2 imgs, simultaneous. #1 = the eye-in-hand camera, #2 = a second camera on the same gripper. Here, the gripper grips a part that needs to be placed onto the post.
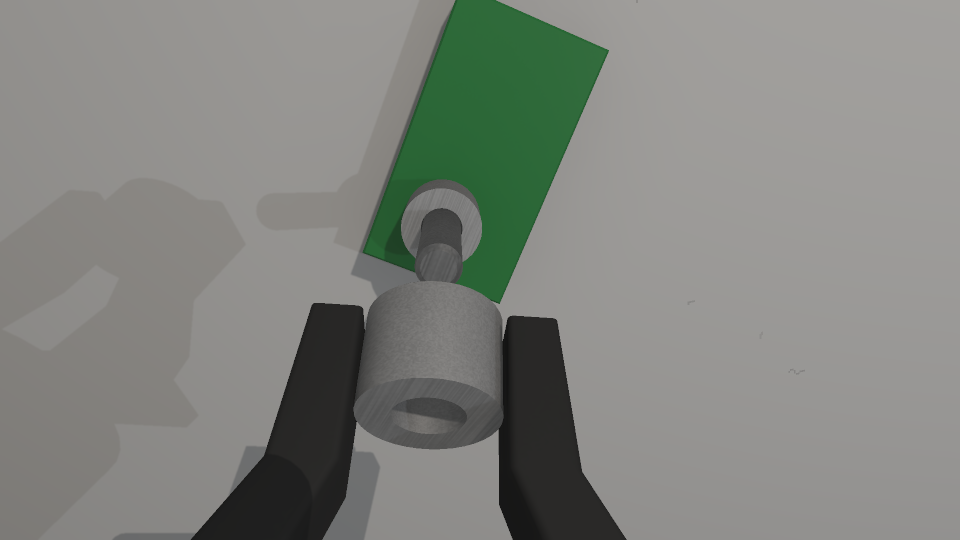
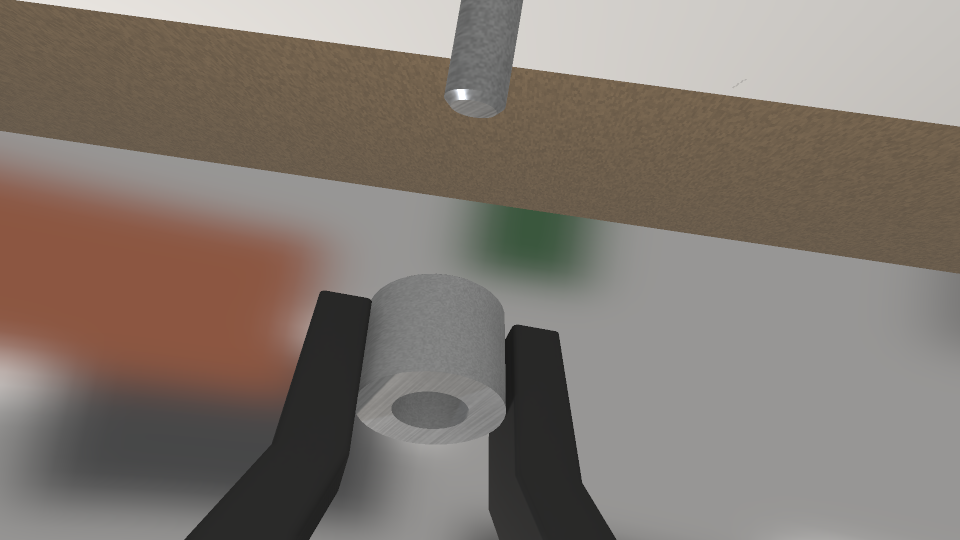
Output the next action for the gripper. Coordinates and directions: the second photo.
Swing the part's back end 4.8° left and 33.9° to the far side, pivoting on its leading end. Move the part 0.001 m to the near side. Then slide it straight on.
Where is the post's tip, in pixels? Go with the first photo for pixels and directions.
(438, 268)
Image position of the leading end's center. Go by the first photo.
(435, 322)
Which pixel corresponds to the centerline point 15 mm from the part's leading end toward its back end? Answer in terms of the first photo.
(430, 398)
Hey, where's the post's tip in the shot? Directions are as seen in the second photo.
(473, 109)
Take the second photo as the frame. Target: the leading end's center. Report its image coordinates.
(436, 316)
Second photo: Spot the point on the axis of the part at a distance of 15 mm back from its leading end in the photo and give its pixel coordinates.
(431, 392)
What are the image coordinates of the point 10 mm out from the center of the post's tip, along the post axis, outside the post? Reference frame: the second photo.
(464, 163)
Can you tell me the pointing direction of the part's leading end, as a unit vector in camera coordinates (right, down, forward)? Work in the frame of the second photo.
[0.01, -0.77, 0.64]
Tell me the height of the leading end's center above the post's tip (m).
0.037 m
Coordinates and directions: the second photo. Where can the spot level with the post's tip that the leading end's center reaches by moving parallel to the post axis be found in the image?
(472, 110)
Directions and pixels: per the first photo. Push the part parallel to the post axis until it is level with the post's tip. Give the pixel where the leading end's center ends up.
(439, 265)
